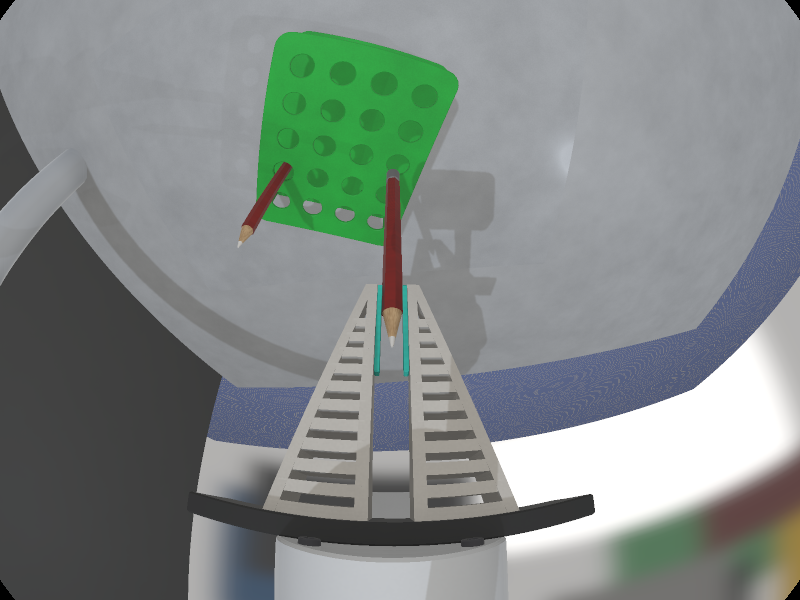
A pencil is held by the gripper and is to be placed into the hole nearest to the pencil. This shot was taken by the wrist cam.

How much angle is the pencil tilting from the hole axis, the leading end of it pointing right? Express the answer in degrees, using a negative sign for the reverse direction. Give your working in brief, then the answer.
Leading end at x=392, y=173
50 mm back along its center line: x=392, y=218
If it were straight, that would be at x=391, y=218
The difference has a component of 0.8 px right
At about 2.05 px/mm, that's 0.8 / 2.05 = 0.4 mm
Its tail end leans asin(0.4 / 50) = 0° that way
So: 0

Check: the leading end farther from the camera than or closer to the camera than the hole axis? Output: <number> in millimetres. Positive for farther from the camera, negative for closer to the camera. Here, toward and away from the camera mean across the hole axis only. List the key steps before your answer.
Leading end at x=392, y=173, hole at x=397, y=165
Gap along the axis ≈ 15.5 mm
Pushed straight in, it lands at x=393, y=163
Its miss has a component of 1.4 px closer to the camera
Scale that way ≈ 1.33 px/mm
Offset = 1.4 / 1.33 = 1.1 mm
So: -1.1

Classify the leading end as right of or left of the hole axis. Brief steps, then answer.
Leading end at x=392, y=173, hole at x=397, y=165
Gap along the axis ≈ 15.5 mm
Pushed straight in, it lands at x=393, y=163
Its miss has a component of 4.7 px left
Scale that way ≈ 1.51 px/mm
Offset = 4.7 / 1.51 = 3.1 mm
So: left

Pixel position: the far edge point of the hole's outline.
x=397, y=175

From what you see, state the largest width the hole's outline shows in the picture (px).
23 px

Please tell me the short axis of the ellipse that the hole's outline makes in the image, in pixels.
20 px

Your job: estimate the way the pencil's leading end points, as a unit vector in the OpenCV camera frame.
[-0.01, -0.77, 0.64]
